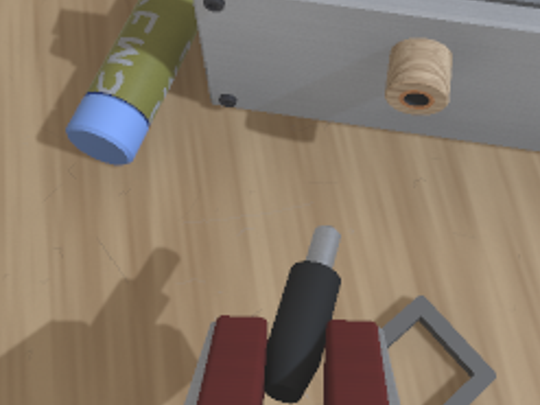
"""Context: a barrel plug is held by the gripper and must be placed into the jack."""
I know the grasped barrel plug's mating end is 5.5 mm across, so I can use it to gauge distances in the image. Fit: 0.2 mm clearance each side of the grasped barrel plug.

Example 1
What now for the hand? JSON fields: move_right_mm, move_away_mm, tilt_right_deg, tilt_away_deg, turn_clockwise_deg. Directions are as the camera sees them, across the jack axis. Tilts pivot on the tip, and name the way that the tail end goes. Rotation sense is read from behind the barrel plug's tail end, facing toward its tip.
{"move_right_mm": 15.0, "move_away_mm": 7.4, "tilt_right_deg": 5, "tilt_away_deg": 14, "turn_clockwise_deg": 0}
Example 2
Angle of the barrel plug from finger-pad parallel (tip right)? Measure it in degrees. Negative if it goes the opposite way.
12
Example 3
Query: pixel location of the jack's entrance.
[416, 99]
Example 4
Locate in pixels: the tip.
[328, 231]
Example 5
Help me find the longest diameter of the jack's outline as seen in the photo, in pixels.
26
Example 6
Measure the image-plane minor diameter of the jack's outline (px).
13
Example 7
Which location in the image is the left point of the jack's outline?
[403, 98]
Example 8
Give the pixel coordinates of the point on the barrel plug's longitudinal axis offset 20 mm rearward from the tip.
[303, 317]
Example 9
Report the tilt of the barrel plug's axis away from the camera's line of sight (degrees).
55
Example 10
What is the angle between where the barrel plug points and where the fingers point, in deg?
33
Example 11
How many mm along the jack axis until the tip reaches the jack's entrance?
37.6 mm
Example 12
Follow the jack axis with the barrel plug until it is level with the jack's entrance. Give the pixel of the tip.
[352, 74]
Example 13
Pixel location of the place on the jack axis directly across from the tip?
[400, 254]
